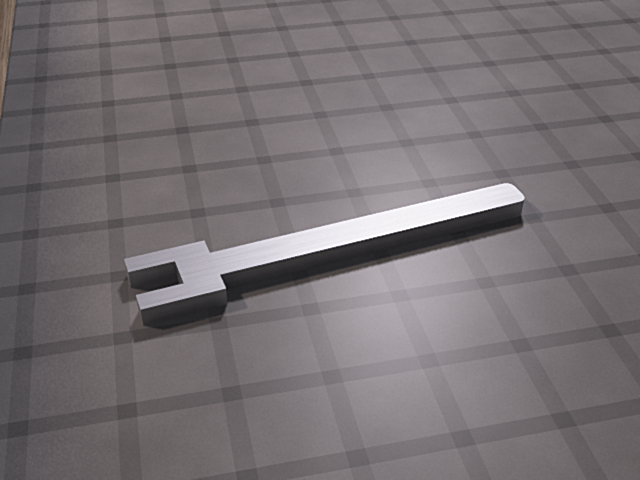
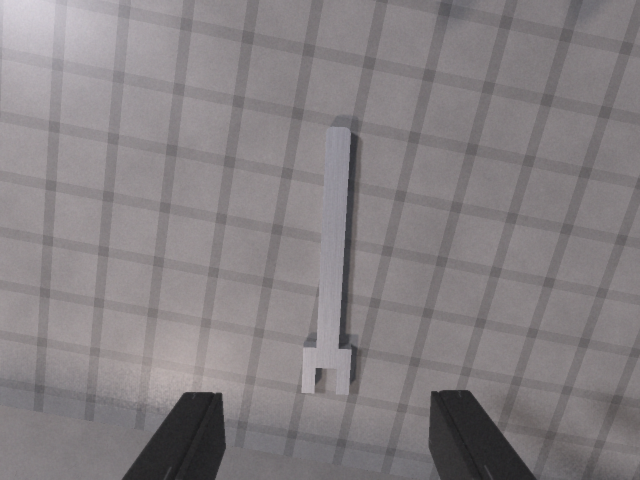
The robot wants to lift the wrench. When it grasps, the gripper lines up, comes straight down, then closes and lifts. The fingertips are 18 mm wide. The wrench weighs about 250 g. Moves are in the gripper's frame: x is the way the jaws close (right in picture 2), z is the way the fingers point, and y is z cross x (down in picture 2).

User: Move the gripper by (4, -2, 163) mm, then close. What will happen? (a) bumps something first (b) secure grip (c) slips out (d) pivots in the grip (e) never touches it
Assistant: b

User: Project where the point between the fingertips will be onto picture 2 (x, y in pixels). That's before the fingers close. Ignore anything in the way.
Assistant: (330, 262)
